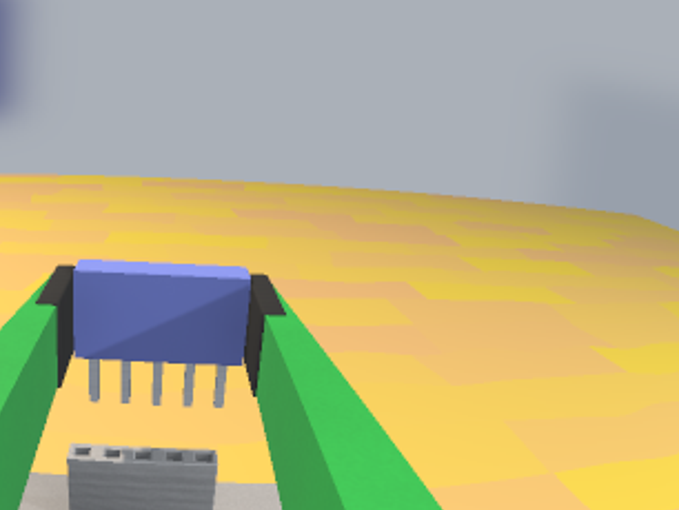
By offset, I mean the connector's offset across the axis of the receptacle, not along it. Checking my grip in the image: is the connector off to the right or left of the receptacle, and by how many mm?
Right, 3 mm

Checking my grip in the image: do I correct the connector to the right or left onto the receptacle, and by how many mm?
Left, 3 mm

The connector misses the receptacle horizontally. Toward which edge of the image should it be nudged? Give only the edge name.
left

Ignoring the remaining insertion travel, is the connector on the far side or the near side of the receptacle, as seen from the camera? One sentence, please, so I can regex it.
It is on the far side.
